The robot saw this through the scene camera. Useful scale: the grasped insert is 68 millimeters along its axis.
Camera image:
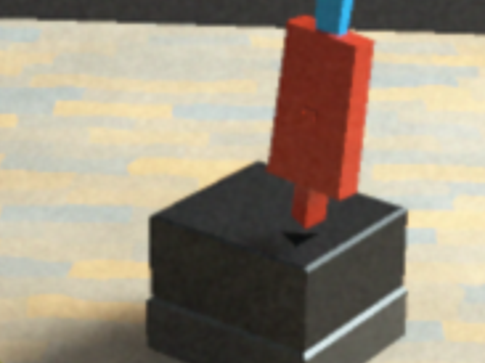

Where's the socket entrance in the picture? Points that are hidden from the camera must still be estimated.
[298, 237]
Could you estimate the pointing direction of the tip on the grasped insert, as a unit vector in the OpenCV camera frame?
[-0.17, 0.90, 0.39]
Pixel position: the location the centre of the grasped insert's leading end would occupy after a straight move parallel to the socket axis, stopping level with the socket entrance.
[306, 239]
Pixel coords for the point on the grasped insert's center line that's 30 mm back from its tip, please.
[326, 61]
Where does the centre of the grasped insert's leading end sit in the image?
[306, 221]
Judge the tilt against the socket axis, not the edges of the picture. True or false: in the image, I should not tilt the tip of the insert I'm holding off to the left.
True
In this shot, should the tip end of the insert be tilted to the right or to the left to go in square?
It should be tilted to the right.
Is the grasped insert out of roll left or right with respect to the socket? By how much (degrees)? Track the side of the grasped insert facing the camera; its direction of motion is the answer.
Can't tell exactly from this view: probably between 21.0° left and 16.0° right. A closer look or another angle would help.
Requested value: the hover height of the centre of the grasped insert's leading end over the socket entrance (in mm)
3.6 mm
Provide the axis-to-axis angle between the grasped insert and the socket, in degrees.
5.2°
